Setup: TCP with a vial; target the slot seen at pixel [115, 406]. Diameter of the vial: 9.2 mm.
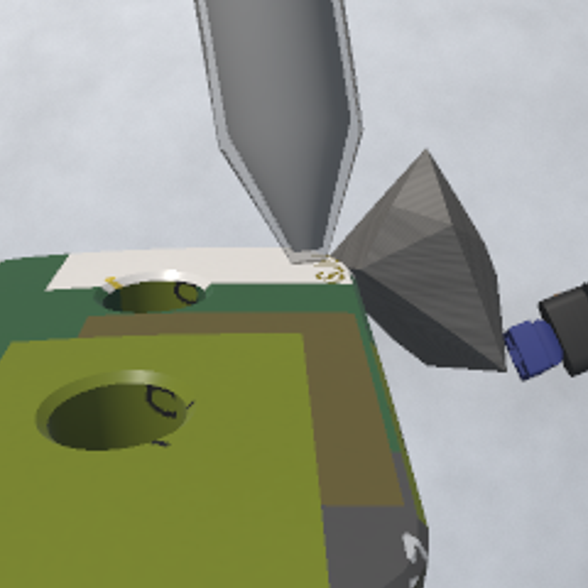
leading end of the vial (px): [309, 261]
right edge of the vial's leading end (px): [326, 259]
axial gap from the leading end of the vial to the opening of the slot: 10.0 mm
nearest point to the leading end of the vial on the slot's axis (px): [101, 273]
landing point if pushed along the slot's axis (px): [304, 393]
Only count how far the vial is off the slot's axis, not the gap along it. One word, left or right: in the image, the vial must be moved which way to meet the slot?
left
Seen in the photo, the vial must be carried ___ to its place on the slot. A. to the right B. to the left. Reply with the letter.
B
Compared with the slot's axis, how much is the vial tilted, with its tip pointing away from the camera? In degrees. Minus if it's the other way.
-14
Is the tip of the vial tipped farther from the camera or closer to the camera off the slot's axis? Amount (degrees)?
closer, 14 degrees
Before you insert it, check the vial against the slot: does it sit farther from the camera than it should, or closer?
Farther
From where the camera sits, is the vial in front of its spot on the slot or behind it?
behind
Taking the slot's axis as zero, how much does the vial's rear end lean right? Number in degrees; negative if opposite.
-8
